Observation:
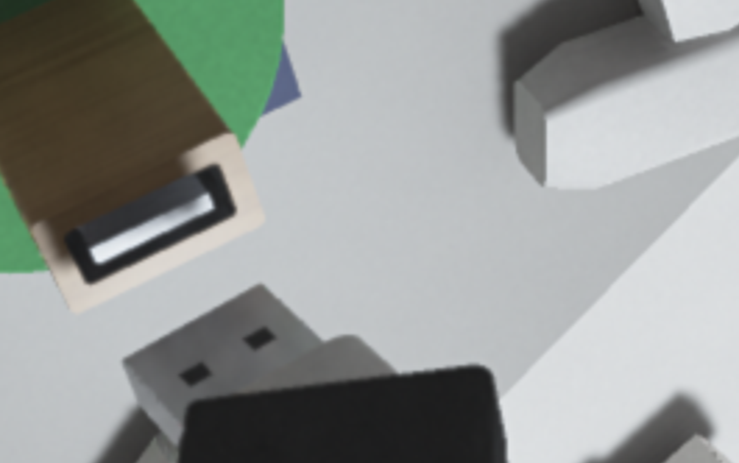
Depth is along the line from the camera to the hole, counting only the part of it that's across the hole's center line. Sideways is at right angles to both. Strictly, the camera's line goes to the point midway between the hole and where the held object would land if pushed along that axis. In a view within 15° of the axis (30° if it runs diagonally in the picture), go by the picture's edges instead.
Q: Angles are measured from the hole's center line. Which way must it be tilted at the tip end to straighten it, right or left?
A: right

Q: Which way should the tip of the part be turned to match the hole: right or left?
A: Right

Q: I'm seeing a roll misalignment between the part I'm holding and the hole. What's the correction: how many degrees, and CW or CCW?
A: 3° CCW

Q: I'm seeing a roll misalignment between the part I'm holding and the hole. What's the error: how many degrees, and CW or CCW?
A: 3° CW

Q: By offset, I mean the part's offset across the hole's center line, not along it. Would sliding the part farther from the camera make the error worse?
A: Yes
